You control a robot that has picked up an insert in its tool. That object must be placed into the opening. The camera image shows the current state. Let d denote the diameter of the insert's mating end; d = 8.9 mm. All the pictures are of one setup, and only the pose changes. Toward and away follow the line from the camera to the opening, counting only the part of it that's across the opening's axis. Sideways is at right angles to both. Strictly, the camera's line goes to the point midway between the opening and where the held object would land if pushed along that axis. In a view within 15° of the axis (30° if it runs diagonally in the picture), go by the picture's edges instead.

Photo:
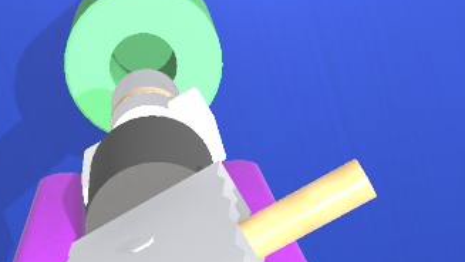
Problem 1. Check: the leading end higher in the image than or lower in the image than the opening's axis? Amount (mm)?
lower, 2 mm
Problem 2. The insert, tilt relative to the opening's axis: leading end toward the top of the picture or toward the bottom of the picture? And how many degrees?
down, 1°
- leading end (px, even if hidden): [146, 102]
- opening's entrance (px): [143, 66]
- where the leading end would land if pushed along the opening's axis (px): [145, 79]
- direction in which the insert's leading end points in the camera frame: [-0.01, -0.37, 0.93]
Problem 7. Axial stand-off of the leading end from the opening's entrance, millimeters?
Can't tell exactly when looking along the axis: roughly 3 to 18 mm. A side view would settle it.

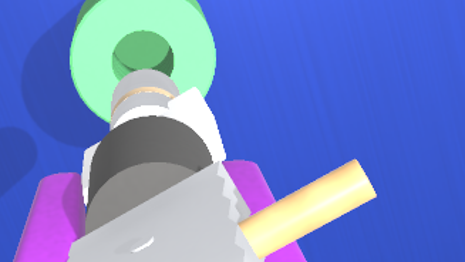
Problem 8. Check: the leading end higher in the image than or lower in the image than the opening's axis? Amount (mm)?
0 mm
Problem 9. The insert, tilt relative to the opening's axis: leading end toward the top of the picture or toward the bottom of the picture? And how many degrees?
0°
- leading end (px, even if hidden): [146, 102]
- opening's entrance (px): [142, 61]
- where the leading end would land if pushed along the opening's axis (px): [142, 61]
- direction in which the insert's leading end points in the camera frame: [-0.01, -0.37, 0.93]
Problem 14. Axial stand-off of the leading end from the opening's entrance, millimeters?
Can't tell exactly when looking along the axis: roughly 14 to 30 mm. A side view would settle it.

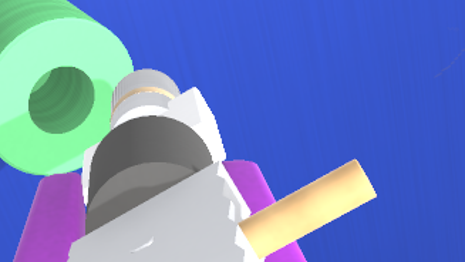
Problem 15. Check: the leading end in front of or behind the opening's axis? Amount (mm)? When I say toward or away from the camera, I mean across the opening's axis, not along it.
behind, 6 mm
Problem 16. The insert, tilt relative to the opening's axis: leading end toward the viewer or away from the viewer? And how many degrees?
away, 25°
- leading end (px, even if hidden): [146, 102]
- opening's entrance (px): [61, 100]
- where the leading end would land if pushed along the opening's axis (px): [123, 84]
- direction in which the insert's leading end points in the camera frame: [-0.01, -0.37, 0.93]
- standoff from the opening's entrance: 7 mm

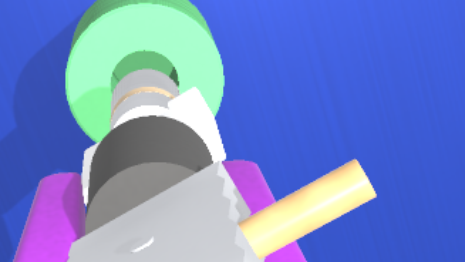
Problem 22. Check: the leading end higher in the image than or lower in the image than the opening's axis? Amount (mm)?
0 mm
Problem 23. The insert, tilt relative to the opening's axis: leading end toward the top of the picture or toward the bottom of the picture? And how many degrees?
0°
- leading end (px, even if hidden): [146, 102]
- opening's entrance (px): [144, 84]
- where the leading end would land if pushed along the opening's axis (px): [144, 83]
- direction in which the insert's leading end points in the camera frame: [-0.01, -0.37, 0.93]
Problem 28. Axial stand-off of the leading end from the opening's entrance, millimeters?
Can't tell exactly when looking along the axis: roughly 2 to 16 mm. A side view would settle it.

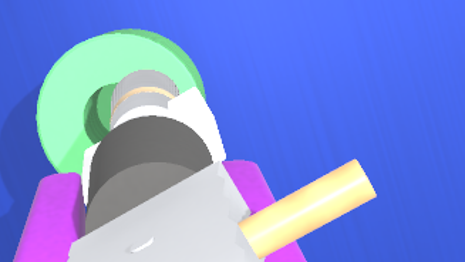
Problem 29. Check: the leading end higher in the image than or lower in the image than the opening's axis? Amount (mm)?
higher, 2 mm
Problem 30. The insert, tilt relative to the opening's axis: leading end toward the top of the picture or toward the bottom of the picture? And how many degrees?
up, 9°
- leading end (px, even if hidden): [146, 102]
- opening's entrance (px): [118, 119]
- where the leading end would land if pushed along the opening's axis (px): [146, 101]
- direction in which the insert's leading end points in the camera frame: [-0.01, -0.37, 0.93]
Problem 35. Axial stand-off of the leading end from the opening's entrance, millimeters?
Can't tell exactly when looking along the axis: roughly 0 to 7 mm. A side view would settle it.

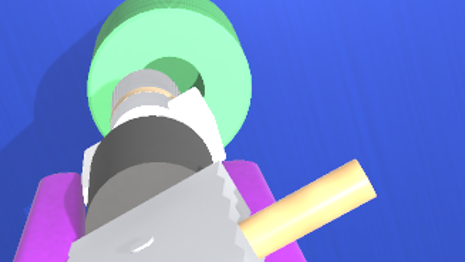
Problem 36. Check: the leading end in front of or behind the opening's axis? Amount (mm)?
0 mm
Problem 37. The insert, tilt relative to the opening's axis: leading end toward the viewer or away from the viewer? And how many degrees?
0°
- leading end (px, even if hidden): [146, 102]
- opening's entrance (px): [169, 91]
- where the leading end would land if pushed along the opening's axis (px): [146, 92]
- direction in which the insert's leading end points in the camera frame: [-0.01, -0.37, 0.93]
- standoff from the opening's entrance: 5 mm

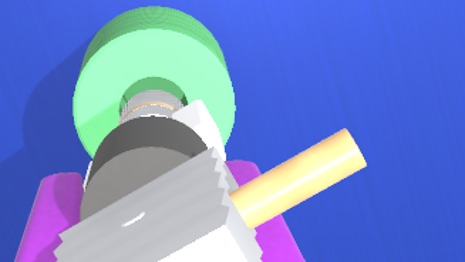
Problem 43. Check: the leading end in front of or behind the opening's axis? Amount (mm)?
0 mm
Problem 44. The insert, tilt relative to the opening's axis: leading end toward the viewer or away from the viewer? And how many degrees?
away, 5°
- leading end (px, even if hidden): [154, 123]
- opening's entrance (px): [153, 110]
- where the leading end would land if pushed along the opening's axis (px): [154, 111]
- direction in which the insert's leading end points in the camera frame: [0.02, -0.28, 0.96]
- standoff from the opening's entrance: 5 mm

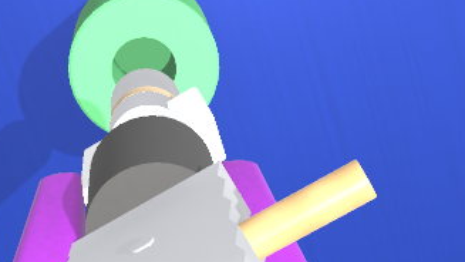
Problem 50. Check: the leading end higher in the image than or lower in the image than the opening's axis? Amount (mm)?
0 mm
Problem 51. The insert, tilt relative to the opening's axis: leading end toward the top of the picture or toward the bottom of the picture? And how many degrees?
0°
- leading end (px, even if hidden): [145, 102]
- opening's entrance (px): [143, 69]
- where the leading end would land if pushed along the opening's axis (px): [143, 69]
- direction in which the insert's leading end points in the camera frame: [-0.02, -0.37, 0.93]
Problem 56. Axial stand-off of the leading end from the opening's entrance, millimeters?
Can't tell exactly when looking along the axis: roughly 9 to 24 mm. A side view would settle it.
